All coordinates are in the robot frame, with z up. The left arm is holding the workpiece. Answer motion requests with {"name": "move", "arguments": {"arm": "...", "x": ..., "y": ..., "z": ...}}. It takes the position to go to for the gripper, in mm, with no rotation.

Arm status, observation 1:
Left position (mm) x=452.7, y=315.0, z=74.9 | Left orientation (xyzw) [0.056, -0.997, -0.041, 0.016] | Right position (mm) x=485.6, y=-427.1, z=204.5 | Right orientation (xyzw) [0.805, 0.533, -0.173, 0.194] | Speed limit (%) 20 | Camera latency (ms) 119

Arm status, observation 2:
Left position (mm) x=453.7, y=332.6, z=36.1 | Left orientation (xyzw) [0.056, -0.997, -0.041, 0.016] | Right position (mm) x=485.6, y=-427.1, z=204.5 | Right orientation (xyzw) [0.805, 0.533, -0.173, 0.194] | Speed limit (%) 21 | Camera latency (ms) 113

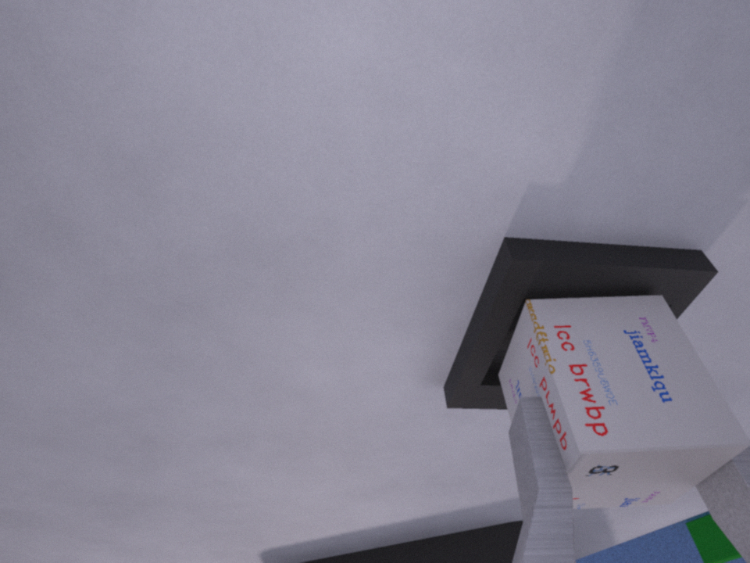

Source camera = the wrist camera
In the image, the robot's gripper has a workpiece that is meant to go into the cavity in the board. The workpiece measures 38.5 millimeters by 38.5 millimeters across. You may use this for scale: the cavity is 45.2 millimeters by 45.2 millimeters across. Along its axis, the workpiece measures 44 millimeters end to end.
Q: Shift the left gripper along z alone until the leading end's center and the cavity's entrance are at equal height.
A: {"name": "move", "arguments": {"arm": "left", "x": 453.7, "y": 332.6, "z": 35.2}}
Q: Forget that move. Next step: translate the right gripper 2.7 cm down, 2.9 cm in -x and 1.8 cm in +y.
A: {"name": "move", "arguments": {"arm": "right", "x": 456.6, "y": -409.1, "z": 177.5}}
